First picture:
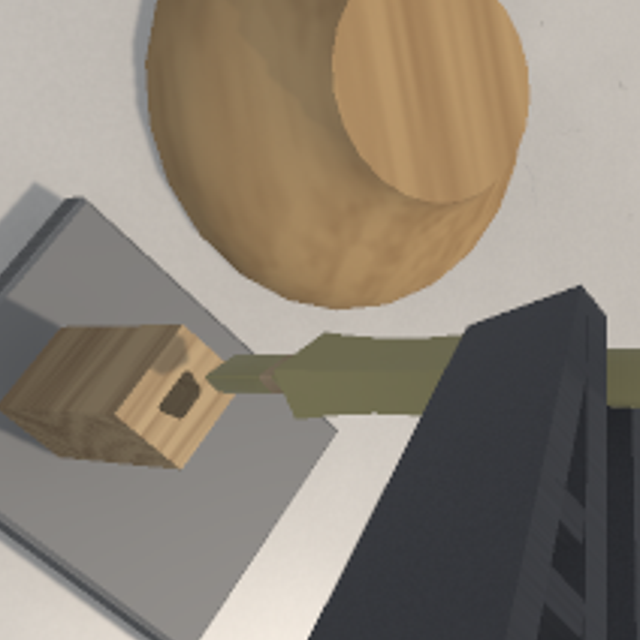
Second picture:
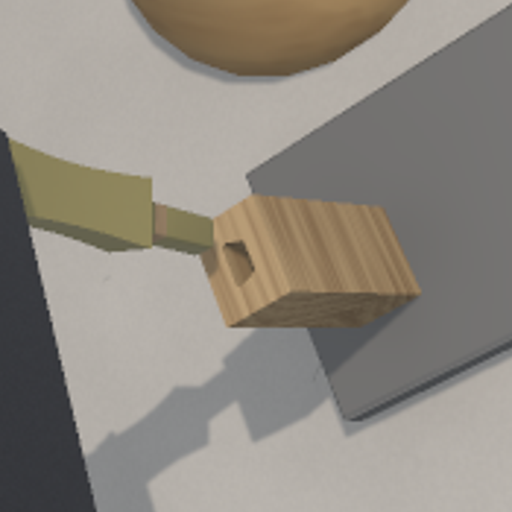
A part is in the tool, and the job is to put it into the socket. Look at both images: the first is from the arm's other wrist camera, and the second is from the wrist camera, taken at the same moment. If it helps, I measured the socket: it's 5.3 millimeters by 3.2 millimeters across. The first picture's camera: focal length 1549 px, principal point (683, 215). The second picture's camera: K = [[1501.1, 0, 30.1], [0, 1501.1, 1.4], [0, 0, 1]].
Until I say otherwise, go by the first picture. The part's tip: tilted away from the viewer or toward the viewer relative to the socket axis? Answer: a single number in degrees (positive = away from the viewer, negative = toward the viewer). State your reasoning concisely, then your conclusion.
If it were straight, the part would be seen about 31° from end-on
It's seen about 38° from end-on
Its back end leans 38 - 31 = 7° away from the viewer, so its tip points toward the viewer
=> -7
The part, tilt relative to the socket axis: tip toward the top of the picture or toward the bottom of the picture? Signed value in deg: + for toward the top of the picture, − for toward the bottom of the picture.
-1
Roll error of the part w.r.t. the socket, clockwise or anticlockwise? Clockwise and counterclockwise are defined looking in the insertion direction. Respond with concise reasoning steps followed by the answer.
Across its tip, its midline runs from (219, 364) to (229, 385)
Matched to the socket, that would run from (216, 367) to (232, 382)
So it's rolled about 22° clockwise
=> clockwise
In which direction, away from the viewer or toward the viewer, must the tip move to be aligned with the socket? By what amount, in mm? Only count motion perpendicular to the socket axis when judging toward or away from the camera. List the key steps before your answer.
The first picture: tip at (224, 375), socket at (182, 396)
The second picture: tip at (203, 234), socket at (239, 261)
Let g be the gap along the axis, d the offset away from the first picture's camera, and s the offset downward in the first picture
s ≈ -2.4 mm
In the first picture it looks 4.1 mm out along the axis: 0.49 g + 0.87 d + 0.01 s = 4.1
In the second picture it looks 4.0 mm out along the axis: 0.6 g - 0.36 d - 0.72 s = 4.0
Solving: g = 5.0 mm, d = 1.9 mm
=> toward, 1.9 mm
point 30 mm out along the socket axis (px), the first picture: (348, 403)
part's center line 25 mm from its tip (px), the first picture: (390, 375)
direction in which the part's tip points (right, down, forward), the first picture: [-0.81, 0.06, 0.58]
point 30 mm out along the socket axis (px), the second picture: (58, 253)
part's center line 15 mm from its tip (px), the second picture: (121, 213)
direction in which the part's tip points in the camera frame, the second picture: [0.66, 0.26, 0.70]
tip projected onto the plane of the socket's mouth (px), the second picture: (230, 236)
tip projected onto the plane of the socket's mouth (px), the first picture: (199, 374)
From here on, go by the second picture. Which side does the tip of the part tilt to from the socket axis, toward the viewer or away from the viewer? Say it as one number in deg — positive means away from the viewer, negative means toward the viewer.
+2
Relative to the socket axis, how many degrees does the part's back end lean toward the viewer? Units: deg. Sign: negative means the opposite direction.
+2
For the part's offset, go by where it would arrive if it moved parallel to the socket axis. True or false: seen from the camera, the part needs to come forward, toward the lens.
True
